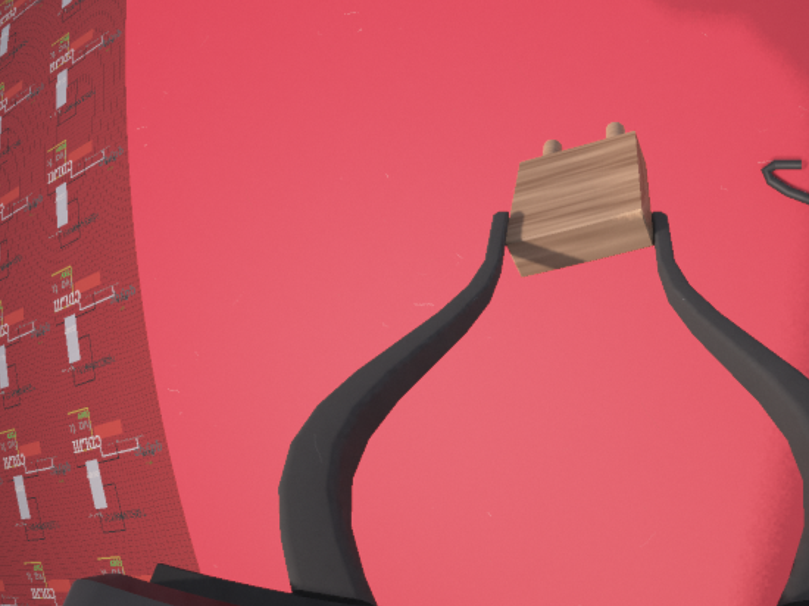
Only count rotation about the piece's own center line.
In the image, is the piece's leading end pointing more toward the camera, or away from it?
Away

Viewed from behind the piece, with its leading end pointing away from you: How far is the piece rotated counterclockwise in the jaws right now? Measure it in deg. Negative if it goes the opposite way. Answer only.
18
